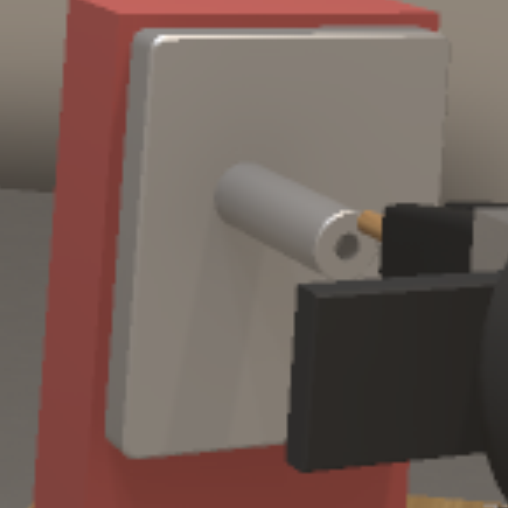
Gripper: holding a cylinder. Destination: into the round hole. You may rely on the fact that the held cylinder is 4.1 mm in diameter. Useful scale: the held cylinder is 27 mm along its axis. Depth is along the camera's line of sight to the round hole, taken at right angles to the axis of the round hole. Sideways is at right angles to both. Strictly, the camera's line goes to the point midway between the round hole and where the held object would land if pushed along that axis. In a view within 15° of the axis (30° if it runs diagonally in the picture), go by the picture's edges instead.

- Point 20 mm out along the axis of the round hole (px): x=398, y=273
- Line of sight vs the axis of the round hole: 30.0°
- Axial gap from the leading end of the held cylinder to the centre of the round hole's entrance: 15.7 mm
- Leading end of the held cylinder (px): x=367, y=222
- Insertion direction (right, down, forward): [-0.50, -0.02, 0.87]
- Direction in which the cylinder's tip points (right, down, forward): [-0.50, -0.02, 0.87]

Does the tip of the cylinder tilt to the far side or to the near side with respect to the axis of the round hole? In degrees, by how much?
Unclear from this view: probably between 11.0° to the near side and 27.0° to the far side. A closer look or another angle would help.
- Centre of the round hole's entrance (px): x=347, y=247

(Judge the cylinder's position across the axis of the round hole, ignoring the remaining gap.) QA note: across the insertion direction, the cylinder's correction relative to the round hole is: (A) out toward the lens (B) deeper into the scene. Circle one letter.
B

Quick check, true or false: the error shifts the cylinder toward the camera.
True
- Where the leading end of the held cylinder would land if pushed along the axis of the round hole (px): x=327, y=203
